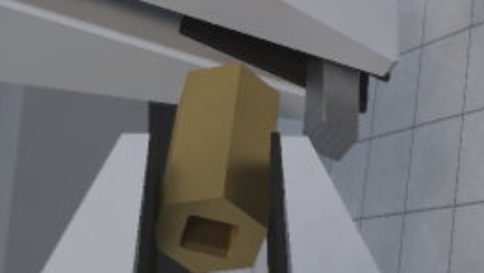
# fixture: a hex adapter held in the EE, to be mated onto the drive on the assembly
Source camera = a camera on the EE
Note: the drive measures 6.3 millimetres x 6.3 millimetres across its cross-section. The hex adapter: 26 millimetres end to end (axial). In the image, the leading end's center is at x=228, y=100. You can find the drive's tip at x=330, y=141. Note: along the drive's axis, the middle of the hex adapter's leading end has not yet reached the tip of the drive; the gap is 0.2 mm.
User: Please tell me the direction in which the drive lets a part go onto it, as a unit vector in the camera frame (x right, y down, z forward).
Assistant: [0.10, -0.60, 0.79]

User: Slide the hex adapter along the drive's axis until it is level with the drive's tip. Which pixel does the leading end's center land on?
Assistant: x=228, y=99

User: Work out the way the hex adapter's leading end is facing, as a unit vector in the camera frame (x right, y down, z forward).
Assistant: [0.10, -0.60, 0.79]

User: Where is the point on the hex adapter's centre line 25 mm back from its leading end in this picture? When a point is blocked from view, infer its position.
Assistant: x=209, y=233

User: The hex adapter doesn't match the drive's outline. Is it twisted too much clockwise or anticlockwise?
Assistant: anticlockwise

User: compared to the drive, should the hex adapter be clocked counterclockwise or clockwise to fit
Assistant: clockwise

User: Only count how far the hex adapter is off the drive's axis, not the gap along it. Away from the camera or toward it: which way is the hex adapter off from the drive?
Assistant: toward

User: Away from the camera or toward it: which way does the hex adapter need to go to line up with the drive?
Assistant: away

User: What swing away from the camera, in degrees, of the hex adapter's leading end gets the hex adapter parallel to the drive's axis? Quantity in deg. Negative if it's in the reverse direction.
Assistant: -0.2
